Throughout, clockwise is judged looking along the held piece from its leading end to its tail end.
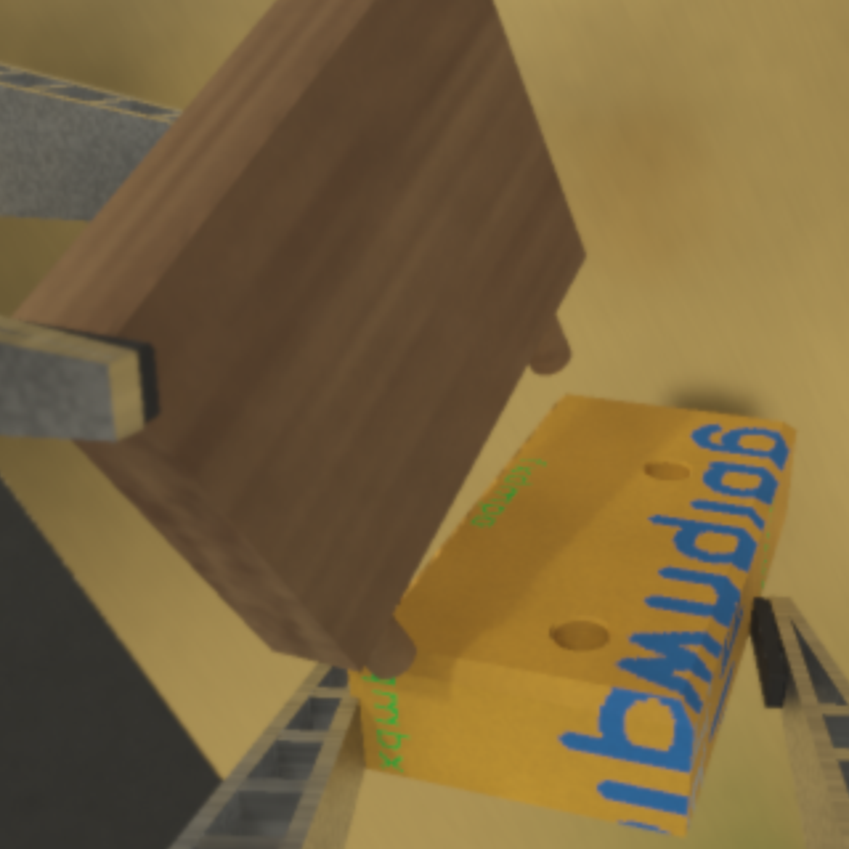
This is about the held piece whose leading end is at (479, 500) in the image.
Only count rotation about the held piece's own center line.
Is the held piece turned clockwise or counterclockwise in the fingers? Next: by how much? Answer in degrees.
14° counterclockwise
